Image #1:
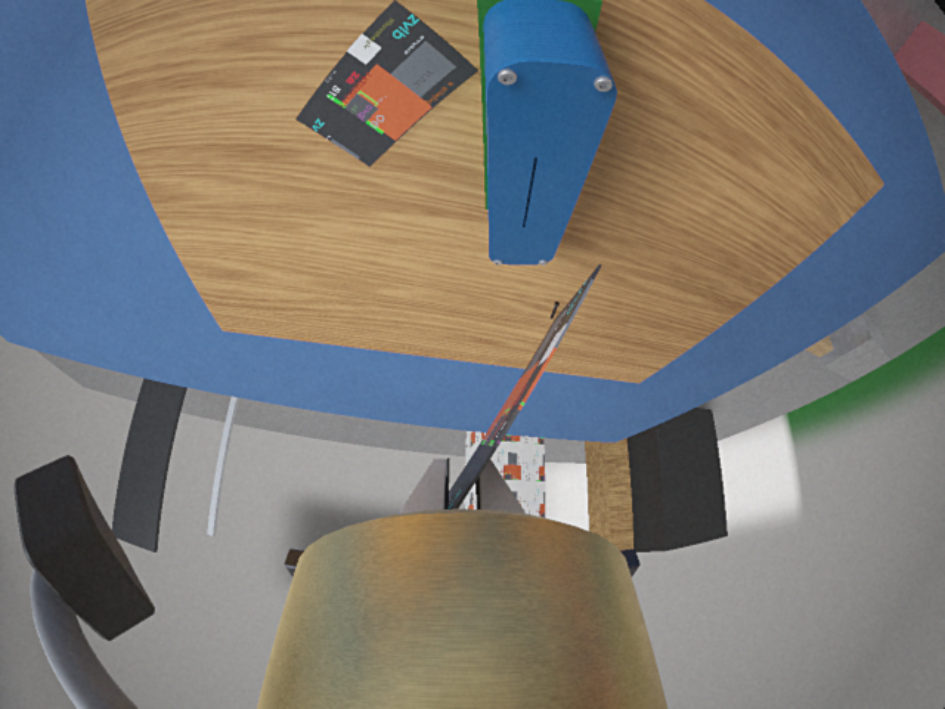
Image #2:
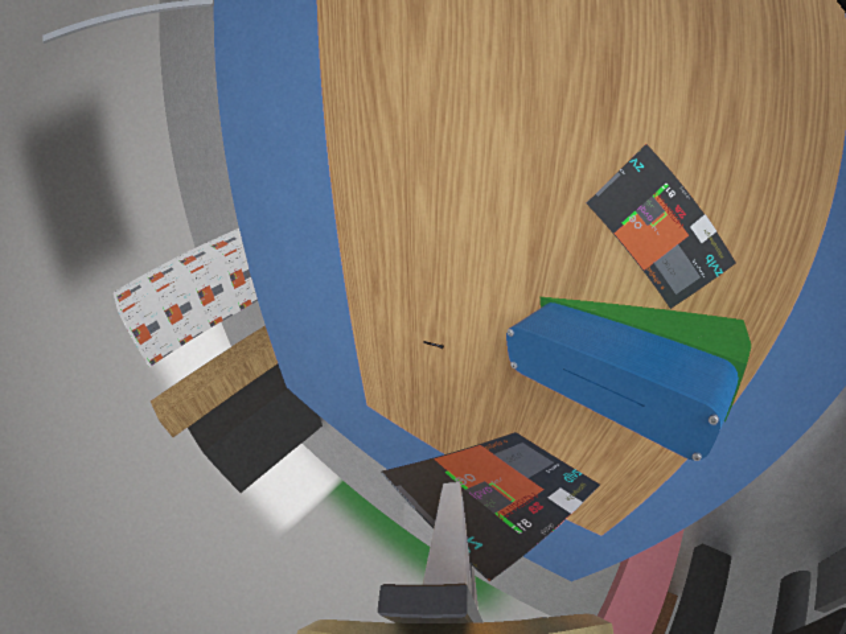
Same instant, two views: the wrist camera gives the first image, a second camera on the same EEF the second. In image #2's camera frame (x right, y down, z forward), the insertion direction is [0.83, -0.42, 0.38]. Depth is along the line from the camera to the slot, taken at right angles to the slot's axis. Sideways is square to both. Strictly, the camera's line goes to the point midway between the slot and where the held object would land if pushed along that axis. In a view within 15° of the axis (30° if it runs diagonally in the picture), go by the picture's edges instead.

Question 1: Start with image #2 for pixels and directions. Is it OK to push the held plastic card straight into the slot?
No. Tilt the held plastic card's rear end 7° down in the image and 31° away from the camera, pivoting on its tip. Twist it 4° counterclockwise, as seen from its rear end. Shift the held plastic card 9 mm up in the image and 12 mm towards the camera. Then push it straight in.

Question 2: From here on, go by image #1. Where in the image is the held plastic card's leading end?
[574, 296]

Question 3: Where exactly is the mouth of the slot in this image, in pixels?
[529, 197]

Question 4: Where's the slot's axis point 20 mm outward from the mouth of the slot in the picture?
[531, 239]

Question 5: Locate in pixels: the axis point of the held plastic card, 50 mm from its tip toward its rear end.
[506, 413]

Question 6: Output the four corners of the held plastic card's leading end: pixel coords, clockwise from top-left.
[598, 265], [600, 266], [557, 318], [555, 317]

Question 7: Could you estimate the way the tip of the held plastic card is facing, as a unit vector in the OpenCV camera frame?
[0.54, -0.82, 0.19]

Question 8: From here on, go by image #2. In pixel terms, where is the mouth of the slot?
[602, 386]

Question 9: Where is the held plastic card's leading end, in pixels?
[556, 457]

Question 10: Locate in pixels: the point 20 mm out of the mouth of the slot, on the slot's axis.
[581, 407]

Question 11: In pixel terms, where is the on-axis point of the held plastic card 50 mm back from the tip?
[498, 490]

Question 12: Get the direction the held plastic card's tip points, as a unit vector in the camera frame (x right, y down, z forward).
[0.76, 0.06, 0.64]

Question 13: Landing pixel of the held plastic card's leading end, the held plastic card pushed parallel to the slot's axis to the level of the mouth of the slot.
[604, 408]

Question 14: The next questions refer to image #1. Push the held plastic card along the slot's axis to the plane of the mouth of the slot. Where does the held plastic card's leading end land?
[565, 194]
